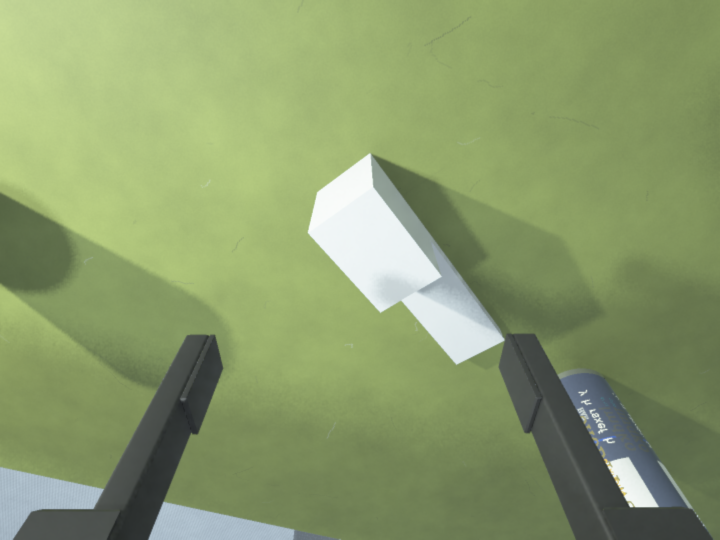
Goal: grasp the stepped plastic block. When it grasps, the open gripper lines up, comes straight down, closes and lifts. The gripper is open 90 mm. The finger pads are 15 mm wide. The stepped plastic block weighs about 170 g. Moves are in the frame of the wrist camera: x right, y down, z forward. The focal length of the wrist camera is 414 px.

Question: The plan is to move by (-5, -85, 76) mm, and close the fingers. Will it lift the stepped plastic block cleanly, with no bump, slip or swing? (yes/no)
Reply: no

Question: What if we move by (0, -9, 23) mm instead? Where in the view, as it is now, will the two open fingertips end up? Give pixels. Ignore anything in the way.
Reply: (241, 314) and (480, 313)

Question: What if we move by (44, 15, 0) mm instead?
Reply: (358, 398) and (640, 397)

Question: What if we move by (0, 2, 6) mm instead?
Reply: (225, 355) and (495, 353)

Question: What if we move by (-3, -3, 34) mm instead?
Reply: (240, 327) and (465, 326)
